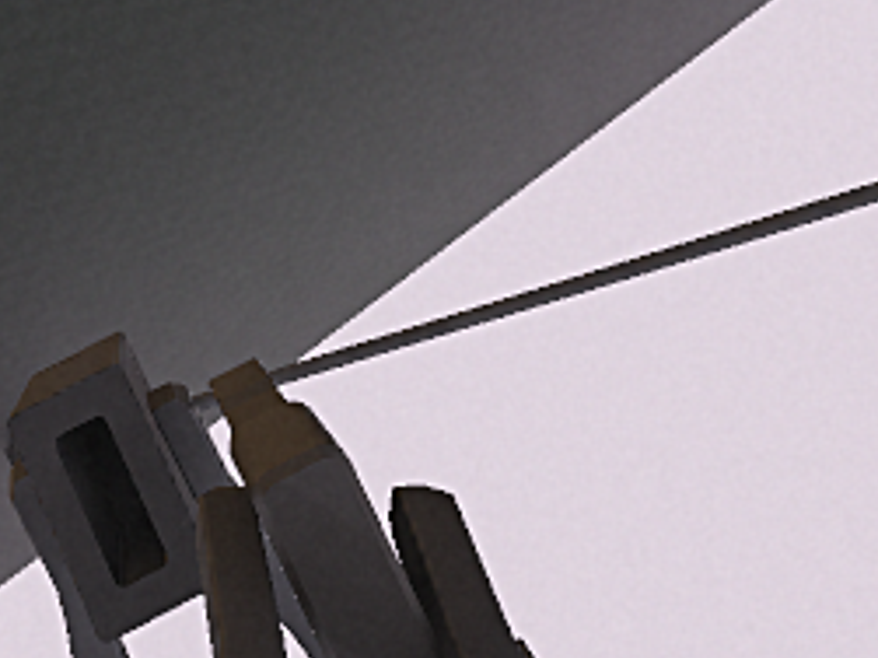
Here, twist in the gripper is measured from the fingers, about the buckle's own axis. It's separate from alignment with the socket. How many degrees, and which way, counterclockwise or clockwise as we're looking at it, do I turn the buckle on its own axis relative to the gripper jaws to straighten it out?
25 degrees clockwise
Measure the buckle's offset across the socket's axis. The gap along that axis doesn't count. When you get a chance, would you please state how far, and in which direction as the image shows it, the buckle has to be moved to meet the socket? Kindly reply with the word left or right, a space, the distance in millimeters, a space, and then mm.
left 21.0 mm
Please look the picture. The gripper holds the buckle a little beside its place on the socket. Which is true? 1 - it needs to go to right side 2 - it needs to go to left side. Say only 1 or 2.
2
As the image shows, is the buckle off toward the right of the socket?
Yes
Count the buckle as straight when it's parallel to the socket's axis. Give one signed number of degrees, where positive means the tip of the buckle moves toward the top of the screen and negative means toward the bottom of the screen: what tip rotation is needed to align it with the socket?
-5
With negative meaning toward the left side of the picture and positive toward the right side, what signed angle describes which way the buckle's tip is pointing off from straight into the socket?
-5°
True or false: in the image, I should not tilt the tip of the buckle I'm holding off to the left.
True
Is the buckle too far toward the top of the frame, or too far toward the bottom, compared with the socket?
Too far toward the top
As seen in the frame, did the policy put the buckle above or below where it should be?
Above
